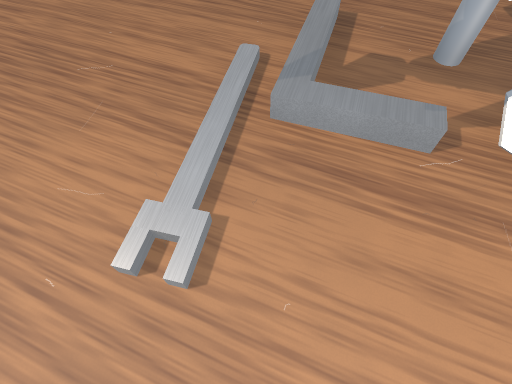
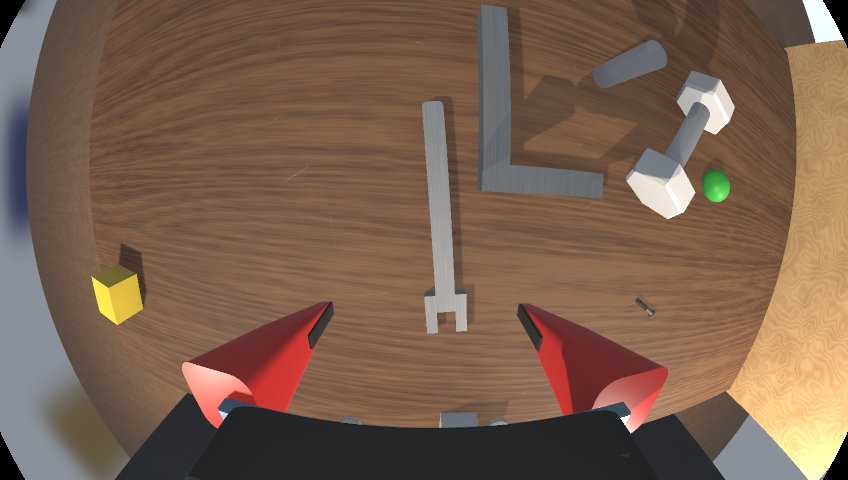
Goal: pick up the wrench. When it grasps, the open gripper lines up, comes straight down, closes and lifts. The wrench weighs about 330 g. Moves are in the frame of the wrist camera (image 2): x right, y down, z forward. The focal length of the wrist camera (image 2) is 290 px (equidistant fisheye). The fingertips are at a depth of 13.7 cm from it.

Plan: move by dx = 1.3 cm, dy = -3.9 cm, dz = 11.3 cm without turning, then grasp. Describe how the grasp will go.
It's held firmly, and lifts cleanly.
